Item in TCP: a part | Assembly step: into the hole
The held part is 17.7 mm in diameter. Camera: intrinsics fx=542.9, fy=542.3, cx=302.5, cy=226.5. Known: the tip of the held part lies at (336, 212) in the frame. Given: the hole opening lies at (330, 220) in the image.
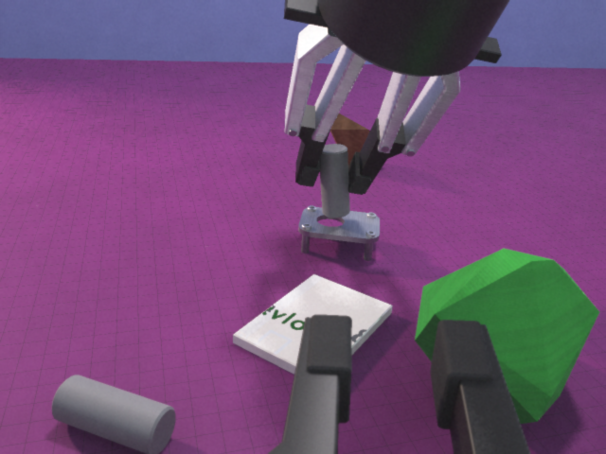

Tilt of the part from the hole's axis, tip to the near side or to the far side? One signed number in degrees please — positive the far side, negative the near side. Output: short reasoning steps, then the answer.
If it were straight, the part would be seen about 66° from end-on
It's seen about 64° from end-on
Its upper end leans 66 - 64 = 2° to the near side, so its tip points to the far side
Answer: 2
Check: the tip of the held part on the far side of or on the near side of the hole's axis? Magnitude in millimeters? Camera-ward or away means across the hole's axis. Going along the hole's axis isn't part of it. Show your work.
Tip at (336, 212), hole at (330, 220)
Gap along the axis ≈ 5.7 mm
Pushed straight in, it lands at (335, 220)
Its miss has a component of 0.3 px to the far side
Scale that way ≈ 0.66 px/mm
Offset = 0.3 / 0.66 = 0.5 mm
Answer: Far side, 0.5 mm
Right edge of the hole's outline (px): (344, 221)
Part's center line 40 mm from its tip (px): (333, 153)
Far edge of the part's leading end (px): (336, 207)
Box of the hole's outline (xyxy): [316, 214, 344, 226]
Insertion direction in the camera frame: [-0.06, 0.89, 0.44]
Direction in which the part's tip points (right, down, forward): [0.08, 0.89, 0.46]
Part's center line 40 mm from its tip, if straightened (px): (342, 152)
